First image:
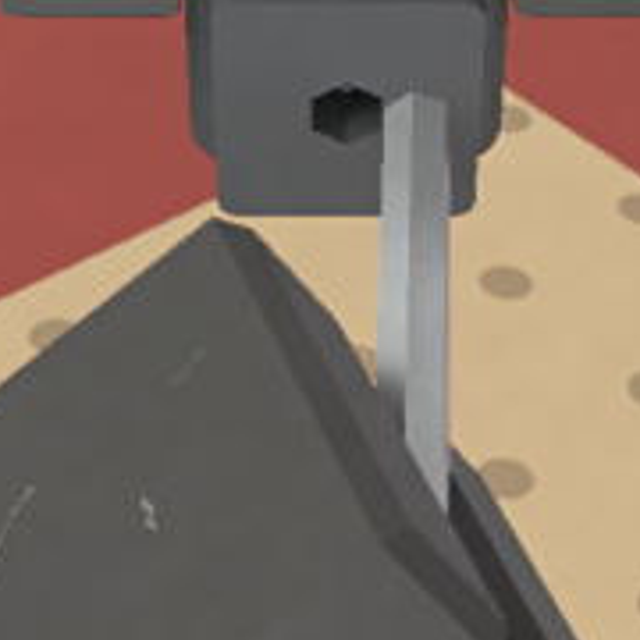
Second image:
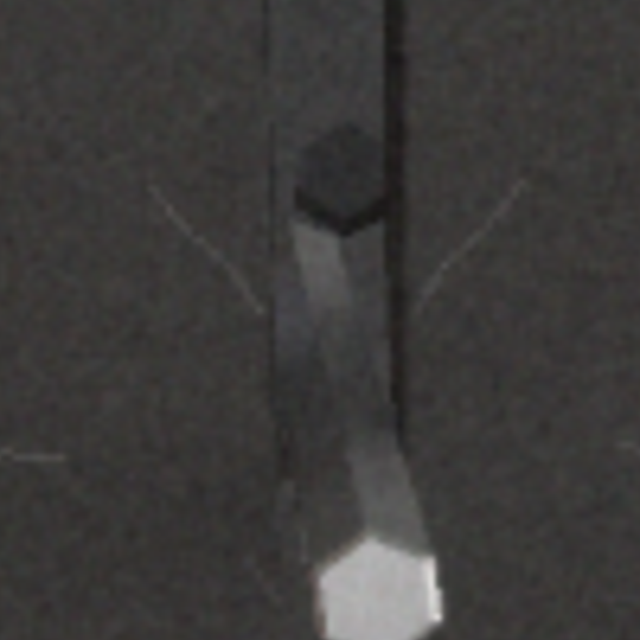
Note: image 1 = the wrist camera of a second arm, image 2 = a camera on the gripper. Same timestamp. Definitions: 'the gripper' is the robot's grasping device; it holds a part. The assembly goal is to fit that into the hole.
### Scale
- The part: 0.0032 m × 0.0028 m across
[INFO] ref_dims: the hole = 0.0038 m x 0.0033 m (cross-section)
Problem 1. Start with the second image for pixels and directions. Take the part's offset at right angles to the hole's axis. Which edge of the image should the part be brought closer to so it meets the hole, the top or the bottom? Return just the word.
top

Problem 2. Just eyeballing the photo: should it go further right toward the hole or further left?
It should go further right.

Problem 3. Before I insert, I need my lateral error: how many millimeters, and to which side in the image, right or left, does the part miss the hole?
1.7 mm, left

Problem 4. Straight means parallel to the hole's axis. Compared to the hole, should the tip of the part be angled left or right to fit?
Right.

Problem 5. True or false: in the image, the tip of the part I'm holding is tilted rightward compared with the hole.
False

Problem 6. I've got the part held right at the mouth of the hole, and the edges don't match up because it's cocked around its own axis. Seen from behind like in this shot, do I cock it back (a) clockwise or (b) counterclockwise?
a

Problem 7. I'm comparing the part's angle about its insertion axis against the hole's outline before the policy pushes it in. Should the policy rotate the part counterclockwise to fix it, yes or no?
No.

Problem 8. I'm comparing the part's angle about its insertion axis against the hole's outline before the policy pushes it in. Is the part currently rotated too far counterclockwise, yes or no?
Yes.
